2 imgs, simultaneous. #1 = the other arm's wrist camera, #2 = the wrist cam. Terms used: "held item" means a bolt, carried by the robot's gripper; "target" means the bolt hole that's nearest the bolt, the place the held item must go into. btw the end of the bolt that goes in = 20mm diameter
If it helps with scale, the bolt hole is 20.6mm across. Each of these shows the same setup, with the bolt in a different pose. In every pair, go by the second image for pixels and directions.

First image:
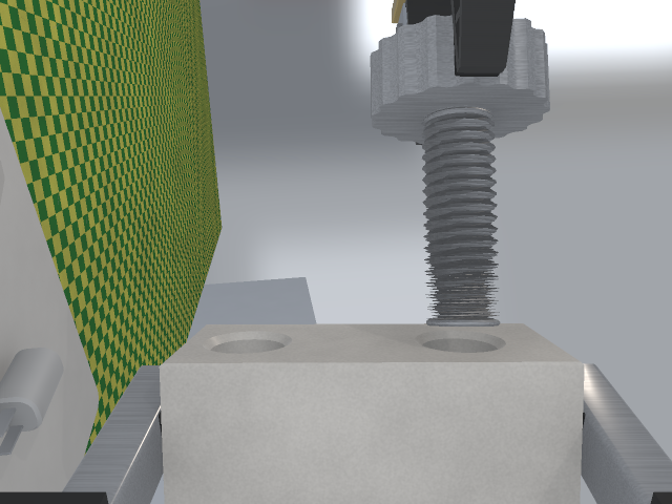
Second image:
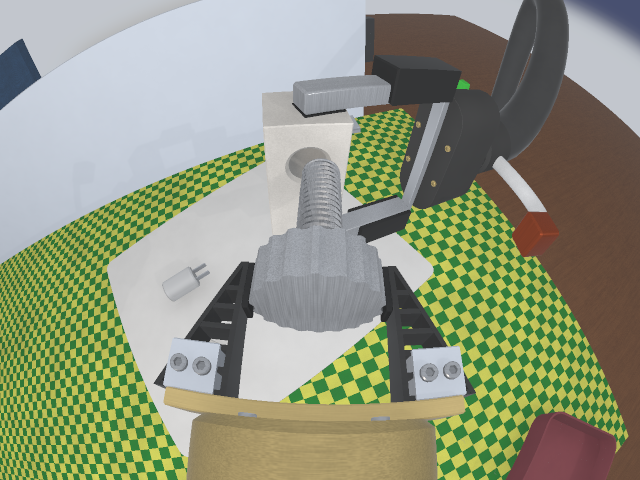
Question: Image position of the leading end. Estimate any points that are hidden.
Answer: [321, 172]

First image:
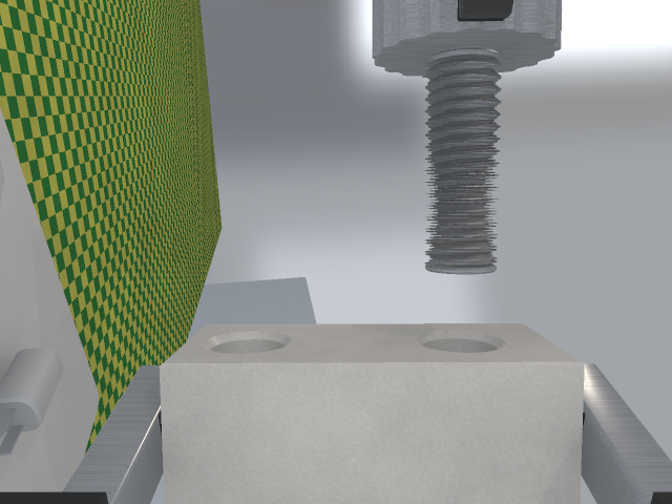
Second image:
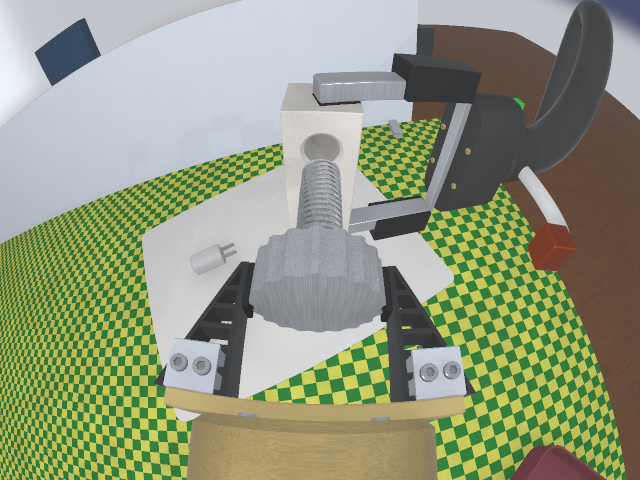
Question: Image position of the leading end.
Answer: [321, 172]

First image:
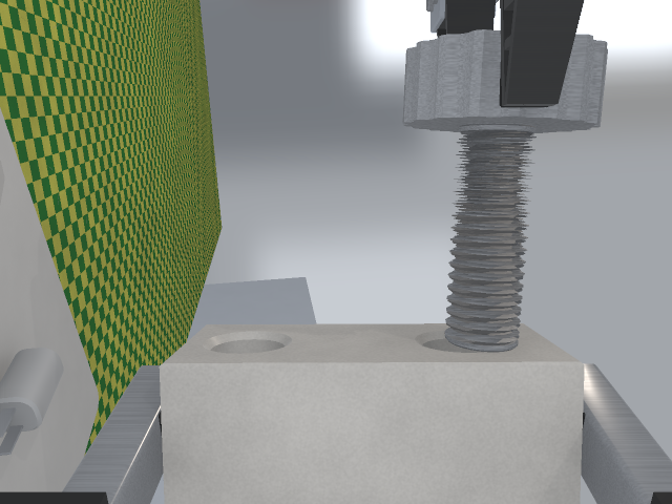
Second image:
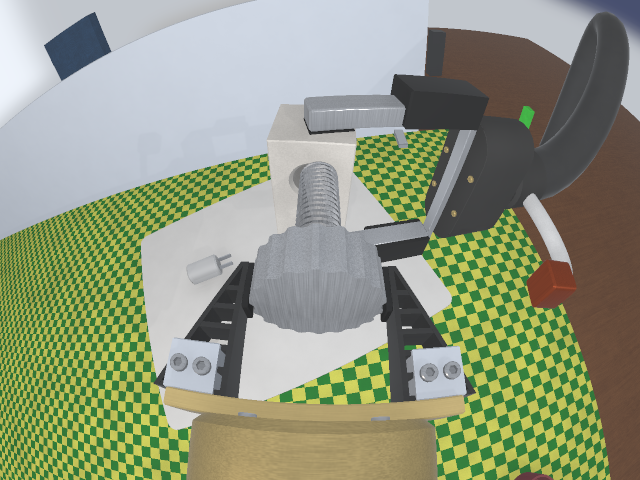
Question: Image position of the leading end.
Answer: [318, 176]

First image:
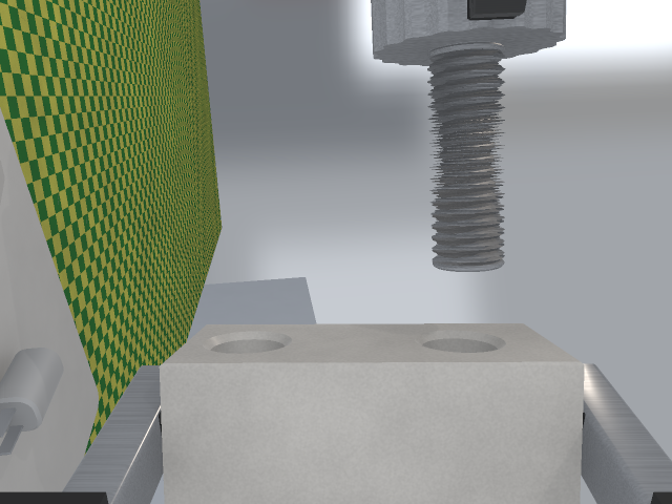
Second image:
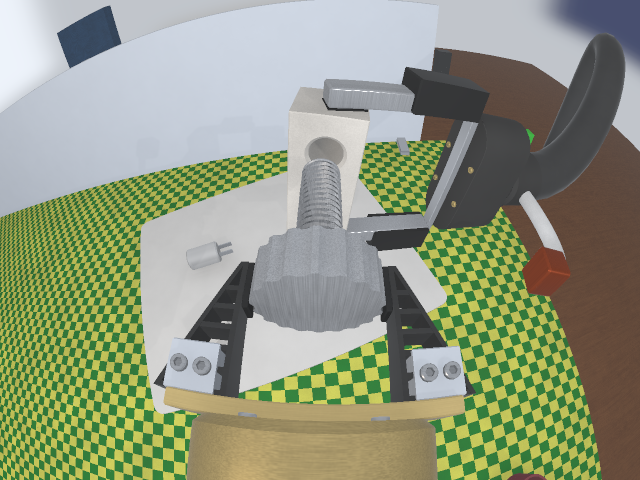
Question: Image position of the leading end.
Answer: [321, 172]

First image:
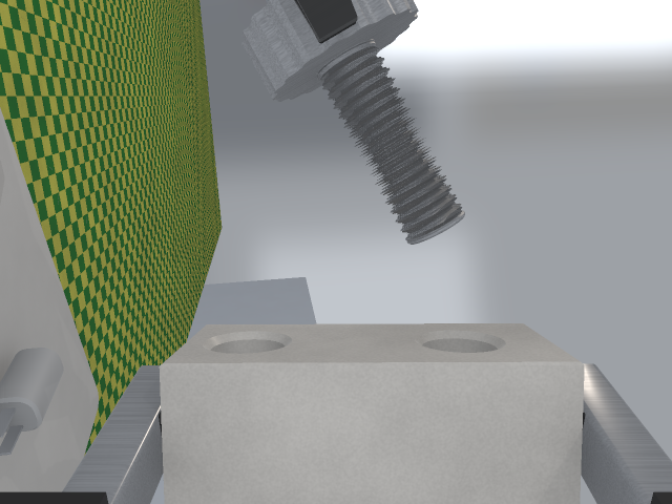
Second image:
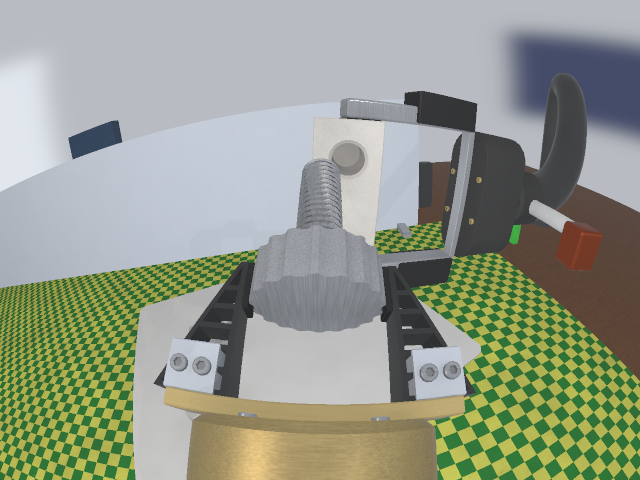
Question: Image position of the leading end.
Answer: [321, 172]
